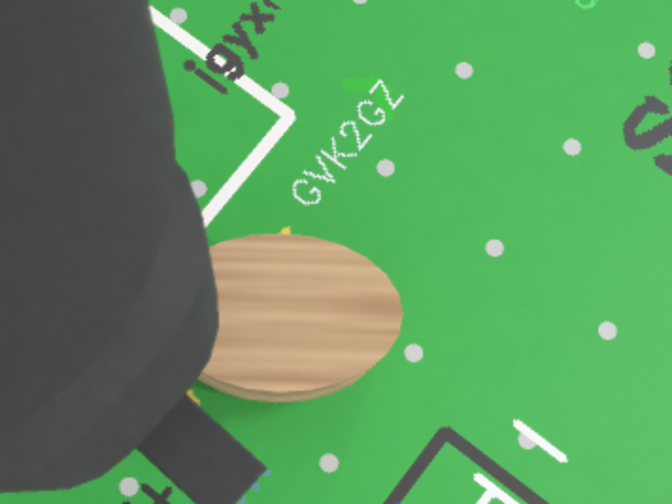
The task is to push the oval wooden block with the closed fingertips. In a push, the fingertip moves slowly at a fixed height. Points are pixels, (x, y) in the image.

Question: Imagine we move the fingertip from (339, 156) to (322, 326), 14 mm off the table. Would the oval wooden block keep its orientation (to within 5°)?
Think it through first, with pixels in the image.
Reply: In the image, it goes mostly down.
The center of mass is at (278, 322).
The push's line passes right of the center of mass.
Pushing down, right of the center of mass, turns it clockwise.
Answer: No
